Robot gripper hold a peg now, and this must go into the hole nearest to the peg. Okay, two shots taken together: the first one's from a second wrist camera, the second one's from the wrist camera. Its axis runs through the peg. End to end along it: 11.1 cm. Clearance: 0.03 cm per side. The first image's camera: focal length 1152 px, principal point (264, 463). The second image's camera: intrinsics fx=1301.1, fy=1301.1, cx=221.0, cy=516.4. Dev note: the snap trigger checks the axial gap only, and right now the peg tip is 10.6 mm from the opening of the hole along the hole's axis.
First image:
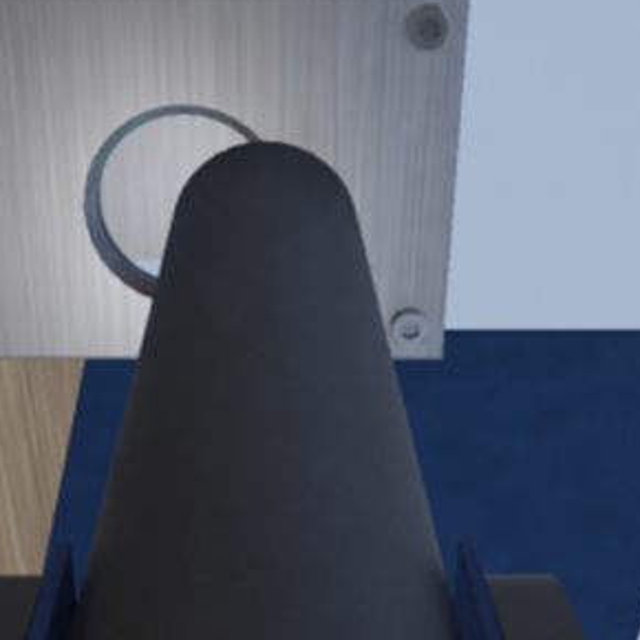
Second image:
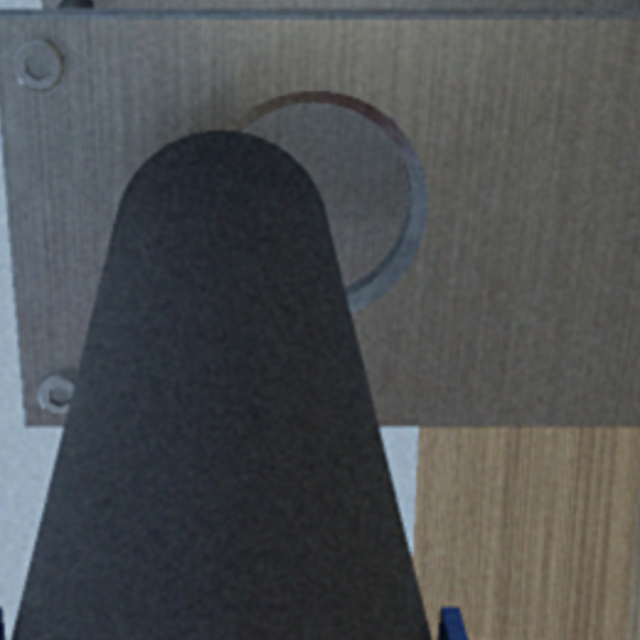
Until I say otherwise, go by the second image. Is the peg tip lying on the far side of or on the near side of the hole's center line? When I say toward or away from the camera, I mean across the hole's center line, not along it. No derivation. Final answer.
near side
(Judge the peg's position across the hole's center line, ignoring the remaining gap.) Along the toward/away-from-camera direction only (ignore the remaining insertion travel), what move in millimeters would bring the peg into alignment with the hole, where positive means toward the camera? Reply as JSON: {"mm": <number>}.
{"mm": -1.5}
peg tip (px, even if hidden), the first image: (264, 232)
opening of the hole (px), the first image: (185, 209)
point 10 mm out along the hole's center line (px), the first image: (181, 230)
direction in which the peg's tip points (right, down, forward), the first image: [0.00, -0.48, 0.88]
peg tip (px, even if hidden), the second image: (221, 235)
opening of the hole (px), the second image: (311, 211)
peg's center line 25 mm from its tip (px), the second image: (221, 307)
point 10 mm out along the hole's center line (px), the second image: (316, 234)
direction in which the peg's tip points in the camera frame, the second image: [0.00, -0.49, 0.87]
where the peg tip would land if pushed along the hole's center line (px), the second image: (221, 210)
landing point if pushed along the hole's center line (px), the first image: (264, 210)
